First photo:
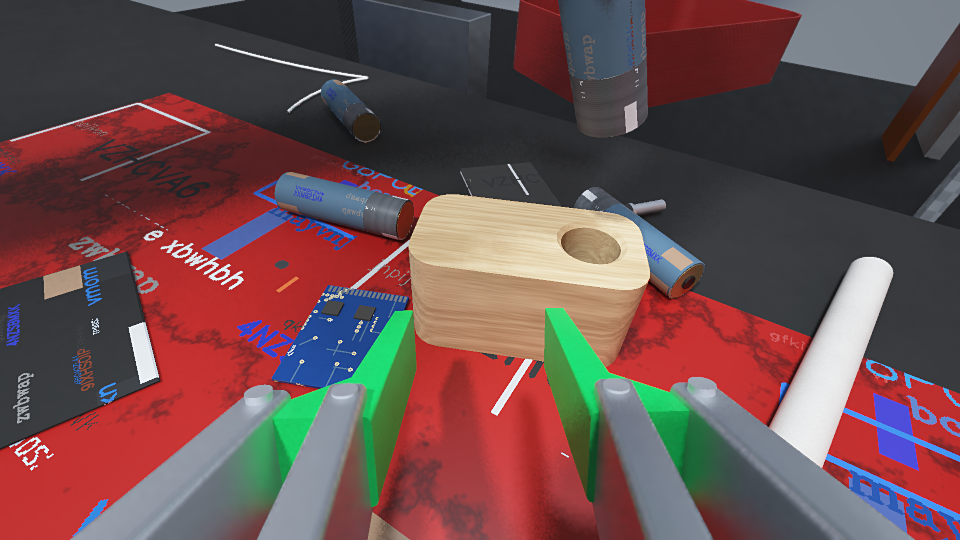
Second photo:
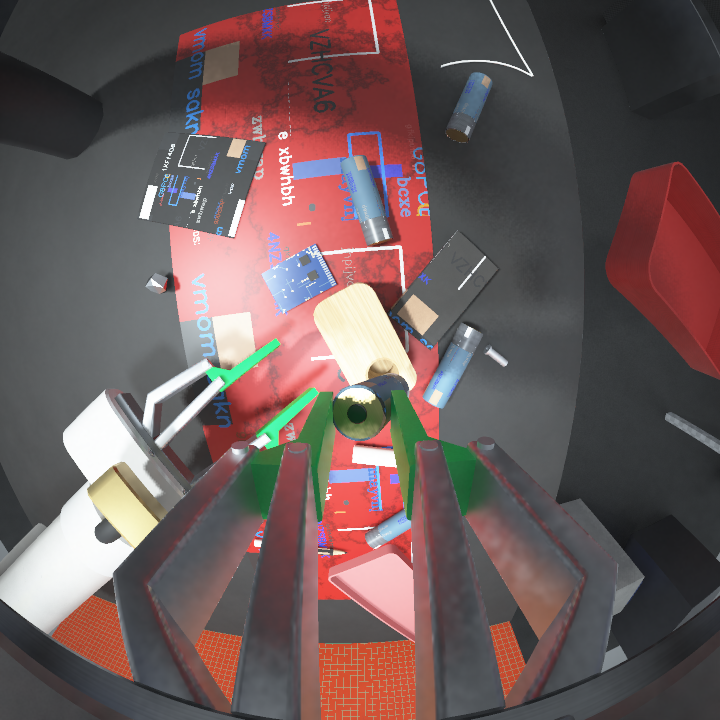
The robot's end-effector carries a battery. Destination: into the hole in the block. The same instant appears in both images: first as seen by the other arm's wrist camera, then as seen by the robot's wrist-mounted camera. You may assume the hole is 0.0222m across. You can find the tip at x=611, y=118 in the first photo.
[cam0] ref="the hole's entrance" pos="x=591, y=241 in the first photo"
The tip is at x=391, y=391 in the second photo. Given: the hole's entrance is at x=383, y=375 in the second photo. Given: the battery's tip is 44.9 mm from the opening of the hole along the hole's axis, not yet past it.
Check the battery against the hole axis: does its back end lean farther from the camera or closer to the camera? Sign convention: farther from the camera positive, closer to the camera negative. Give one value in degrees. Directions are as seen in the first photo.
-11
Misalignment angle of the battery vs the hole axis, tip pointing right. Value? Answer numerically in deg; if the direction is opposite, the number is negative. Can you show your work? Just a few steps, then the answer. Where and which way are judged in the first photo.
Tip at x=611, y=118
30 mm back along its center line: x=602, y=15
If it were straight, that would be at x=639, y=7
The difference has a component of 33.9 px left
At about 3.89 px/mm, that's 33.9 / 3.89 = 8.7 mm
Its back end leans asin(8.7 / 30) = 17° that way, so its tip points right
=> 17
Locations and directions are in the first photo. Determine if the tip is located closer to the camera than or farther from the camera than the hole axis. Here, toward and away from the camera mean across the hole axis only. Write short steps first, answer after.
The first photo: tip at x=611, y=118, hole at x=591, y=241
The second photo: tip at x=391, y=391, hole at x=383, y=375
Let g be the gap along the axis, d the offset away from the first photo's camera, and s the offset to the right in the first photo
s ≈ -4.0 mm
In the first photo it looks 37.9 mm out along the axis: 0.81 g + 0.58 d + 0.01 s = 37.9
In the second photo it looks 2.2 mm across the axis (right is positive): 1.0 d + 0.06 s = 2.2
Solving: g = 45.1 mm, d = 2.4 mm
=> farther
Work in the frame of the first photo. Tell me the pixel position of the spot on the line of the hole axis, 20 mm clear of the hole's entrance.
x=604, y=194
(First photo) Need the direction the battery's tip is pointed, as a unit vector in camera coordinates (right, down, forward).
[0.29, 0.66, 0.70]
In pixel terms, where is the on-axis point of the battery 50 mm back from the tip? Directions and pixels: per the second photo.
x=370, y=405
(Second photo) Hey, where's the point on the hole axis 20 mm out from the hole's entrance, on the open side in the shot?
x=385, y=384
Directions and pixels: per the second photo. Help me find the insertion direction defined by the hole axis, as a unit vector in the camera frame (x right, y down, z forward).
[-0.01, -0.26, 0.97]
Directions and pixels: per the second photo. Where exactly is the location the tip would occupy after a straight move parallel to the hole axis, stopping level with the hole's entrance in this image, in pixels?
x=385, y=369
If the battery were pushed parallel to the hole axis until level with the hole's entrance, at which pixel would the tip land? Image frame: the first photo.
x=582, y=235
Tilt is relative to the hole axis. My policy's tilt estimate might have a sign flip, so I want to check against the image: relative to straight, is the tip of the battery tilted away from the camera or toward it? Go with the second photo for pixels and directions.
The tip is tilted away from the camera.
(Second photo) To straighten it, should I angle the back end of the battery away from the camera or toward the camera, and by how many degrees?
Away from the camera, 17 degrees
